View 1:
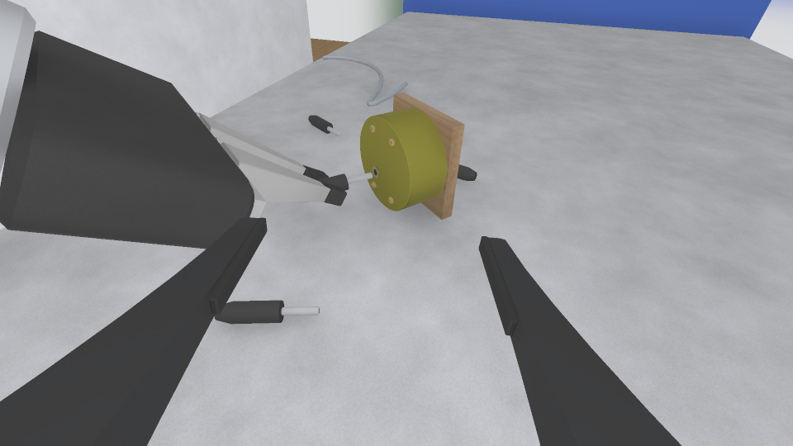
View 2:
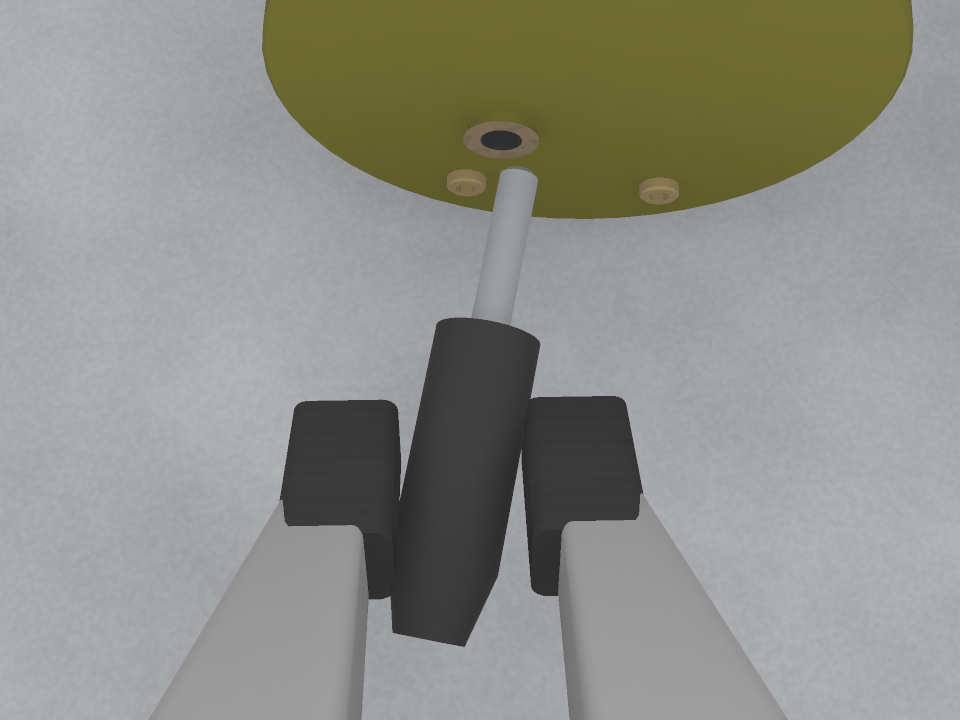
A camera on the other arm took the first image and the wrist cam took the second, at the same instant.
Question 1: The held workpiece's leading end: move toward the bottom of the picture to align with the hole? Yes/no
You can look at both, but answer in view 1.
no
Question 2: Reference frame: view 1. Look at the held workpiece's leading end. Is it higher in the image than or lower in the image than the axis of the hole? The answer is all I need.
lower
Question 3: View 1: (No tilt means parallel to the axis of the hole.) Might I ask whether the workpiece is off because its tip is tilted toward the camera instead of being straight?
Yes
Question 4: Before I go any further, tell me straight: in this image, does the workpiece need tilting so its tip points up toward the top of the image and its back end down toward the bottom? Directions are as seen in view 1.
Yes
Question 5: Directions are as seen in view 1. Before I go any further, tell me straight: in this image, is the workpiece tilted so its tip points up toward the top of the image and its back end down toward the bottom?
No
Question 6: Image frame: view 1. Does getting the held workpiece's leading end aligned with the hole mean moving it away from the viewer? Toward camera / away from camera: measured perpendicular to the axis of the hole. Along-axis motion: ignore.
yes
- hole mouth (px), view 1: (375, 172)
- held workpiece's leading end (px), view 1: (372, 175)
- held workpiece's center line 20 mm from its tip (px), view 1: (343, 182)
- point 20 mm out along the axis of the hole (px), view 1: (348, 180)
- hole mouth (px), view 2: (501, 140)
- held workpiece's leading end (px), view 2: (520, 172)
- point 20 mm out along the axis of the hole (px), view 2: (493, 319)
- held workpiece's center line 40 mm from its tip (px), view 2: (445, 553)
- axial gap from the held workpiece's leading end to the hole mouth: 0.36 cm
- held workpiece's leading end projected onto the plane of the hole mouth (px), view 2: (521, 140)
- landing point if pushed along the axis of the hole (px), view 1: (376, 173)
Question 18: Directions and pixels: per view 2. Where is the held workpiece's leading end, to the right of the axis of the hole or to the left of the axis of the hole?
right
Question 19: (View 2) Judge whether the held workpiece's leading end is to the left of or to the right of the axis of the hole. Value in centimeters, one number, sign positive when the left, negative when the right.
-0.21
